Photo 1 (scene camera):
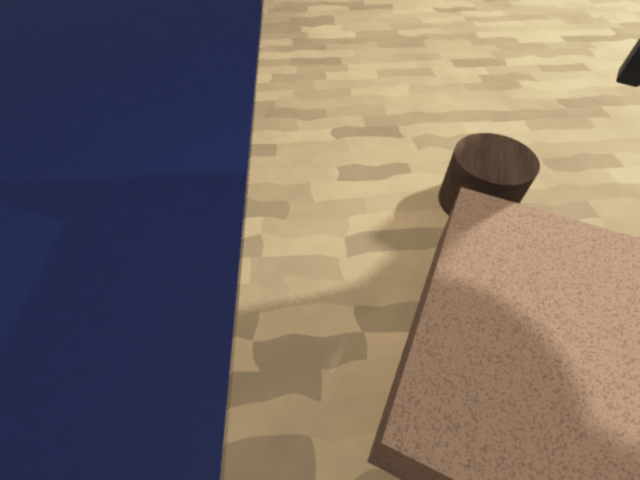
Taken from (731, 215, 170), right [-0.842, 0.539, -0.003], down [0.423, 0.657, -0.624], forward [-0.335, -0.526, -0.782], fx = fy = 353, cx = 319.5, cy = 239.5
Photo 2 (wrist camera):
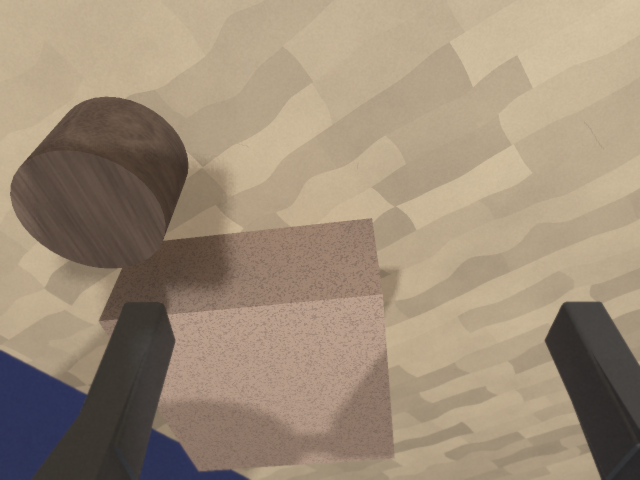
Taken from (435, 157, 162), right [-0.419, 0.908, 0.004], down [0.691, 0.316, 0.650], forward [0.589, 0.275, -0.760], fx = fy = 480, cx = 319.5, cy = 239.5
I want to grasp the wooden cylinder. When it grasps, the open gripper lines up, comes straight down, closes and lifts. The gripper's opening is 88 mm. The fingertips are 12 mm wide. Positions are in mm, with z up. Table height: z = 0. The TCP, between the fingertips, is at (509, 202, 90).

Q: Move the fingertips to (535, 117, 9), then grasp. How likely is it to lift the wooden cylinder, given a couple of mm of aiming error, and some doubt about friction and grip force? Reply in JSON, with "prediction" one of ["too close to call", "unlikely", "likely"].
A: {"prediction": "too close to call"}

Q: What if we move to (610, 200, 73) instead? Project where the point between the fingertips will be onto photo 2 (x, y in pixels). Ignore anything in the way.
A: (228, 441)

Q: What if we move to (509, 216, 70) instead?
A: (400, 277)

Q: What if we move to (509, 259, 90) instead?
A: (553, 380)

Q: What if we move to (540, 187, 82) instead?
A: (258, 349)

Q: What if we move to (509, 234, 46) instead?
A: (440, 239)

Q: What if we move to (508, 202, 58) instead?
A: (355, 229)

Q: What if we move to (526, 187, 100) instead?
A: (268, 381)
